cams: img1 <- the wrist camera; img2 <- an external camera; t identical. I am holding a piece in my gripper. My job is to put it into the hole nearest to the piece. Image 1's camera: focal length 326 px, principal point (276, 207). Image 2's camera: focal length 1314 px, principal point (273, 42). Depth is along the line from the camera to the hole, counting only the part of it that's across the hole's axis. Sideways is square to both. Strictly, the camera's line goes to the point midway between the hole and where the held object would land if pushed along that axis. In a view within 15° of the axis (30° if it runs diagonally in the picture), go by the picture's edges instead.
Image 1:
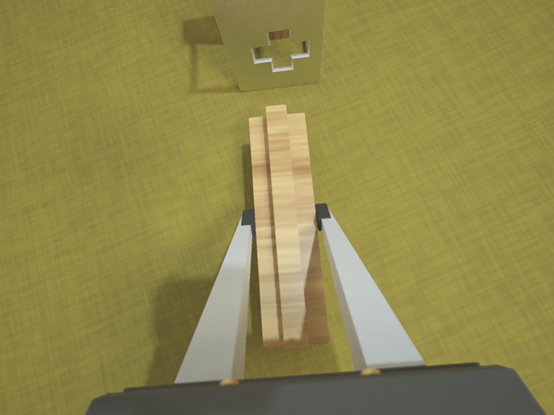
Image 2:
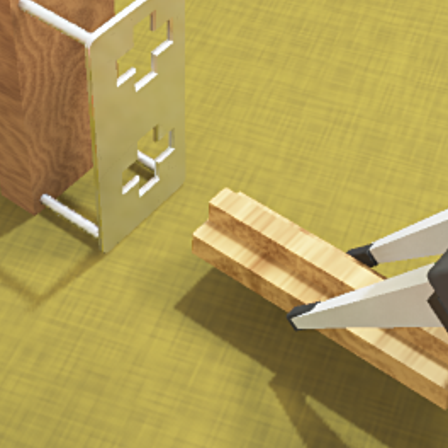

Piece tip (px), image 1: (277, 119)
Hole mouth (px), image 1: (281, 52)
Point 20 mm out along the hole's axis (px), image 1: (283, 81)
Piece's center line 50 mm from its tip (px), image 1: (284, 200)
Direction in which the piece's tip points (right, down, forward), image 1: [-0.08, -0.97, 0.24]
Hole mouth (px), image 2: (148, 160)
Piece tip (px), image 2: (214, 220)
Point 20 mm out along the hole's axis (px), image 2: (184, 181)
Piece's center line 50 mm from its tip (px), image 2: (311, 278)
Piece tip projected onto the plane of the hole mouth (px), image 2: (140, 176)
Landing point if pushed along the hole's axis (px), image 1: (271, 59)
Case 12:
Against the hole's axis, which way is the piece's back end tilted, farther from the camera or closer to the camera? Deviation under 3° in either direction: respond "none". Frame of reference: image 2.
none
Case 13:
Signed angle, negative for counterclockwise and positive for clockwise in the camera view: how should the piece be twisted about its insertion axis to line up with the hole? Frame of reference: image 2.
-3°
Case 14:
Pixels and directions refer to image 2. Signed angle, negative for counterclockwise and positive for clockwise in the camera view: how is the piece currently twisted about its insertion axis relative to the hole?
3°
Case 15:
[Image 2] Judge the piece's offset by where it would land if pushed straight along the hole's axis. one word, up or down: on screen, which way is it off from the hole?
down
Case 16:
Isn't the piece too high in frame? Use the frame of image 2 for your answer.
No
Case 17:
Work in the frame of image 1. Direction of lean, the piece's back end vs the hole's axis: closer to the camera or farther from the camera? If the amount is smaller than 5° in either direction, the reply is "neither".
neither
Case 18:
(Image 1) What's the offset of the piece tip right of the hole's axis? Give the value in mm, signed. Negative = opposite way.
-5.9
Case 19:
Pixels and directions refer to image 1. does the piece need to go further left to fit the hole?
no
